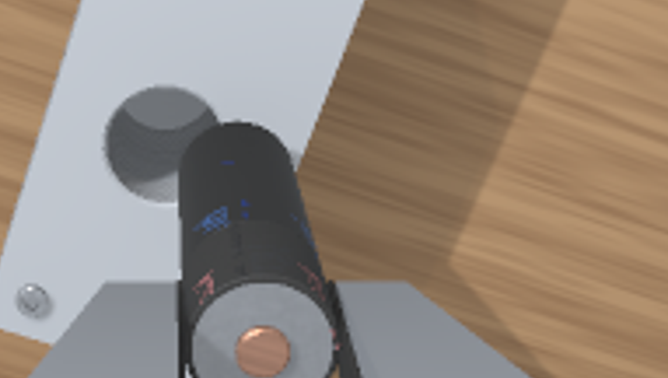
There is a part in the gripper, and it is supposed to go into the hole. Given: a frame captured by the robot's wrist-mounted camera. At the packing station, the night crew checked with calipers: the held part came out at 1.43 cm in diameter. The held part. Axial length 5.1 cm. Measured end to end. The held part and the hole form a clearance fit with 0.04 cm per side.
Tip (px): (235, 176)
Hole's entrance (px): (165, 147)
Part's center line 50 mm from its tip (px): (262, 349)
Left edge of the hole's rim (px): (106, 152)
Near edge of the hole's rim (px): (160, 89)
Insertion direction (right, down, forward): [0.00, -0.41, 0.91]
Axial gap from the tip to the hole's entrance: 6.0 mm
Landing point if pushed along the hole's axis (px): (233, 161)

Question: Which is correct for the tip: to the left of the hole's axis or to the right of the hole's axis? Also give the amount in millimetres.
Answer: Right, 8.5 mm

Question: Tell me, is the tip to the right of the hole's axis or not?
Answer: Yes

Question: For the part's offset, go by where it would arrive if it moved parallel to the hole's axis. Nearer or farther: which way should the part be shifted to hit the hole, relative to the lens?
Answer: Nearer

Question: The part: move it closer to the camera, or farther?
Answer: Closer
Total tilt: 0.1°
